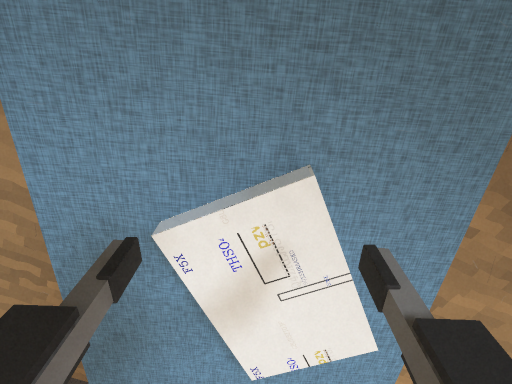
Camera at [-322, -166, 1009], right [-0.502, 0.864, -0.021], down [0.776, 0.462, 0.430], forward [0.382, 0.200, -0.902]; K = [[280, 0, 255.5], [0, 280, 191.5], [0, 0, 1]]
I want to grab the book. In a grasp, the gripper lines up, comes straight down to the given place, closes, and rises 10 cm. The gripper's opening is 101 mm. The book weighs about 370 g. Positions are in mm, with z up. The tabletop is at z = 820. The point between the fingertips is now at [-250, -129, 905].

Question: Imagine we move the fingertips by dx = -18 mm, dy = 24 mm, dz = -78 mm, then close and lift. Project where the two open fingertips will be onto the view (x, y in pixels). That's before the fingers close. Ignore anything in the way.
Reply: [225, 178] and [369, 182]

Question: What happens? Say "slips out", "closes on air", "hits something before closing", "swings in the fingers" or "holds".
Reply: slips out

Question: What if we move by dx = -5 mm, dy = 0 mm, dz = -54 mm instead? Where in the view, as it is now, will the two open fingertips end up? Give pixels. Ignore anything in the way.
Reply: [177, 190] and [338, 194]

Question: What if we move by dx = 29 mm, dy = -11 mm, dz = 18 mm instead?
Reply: [77, 310] and [308, 318]

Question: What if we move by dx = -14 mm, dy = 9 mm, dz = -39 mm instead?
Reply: [190, 197] and [367, 202]

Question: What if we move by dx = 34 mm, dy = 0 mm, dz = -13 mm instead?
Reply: [128, 277] and [312, 283]

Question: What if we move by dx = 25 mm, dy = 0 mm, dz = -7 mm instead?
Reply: [129, 274] and [324, 281]

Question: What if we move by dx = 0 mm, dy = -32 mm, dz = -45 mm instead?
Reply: [119, 178] and [292, 184]

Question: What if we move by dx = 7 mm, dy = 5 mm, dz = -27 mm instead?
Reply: [164, 231] and [344, 237]

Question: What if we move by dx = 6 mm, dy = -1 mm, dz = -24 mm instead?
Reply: [153, 229] and [337, 235]
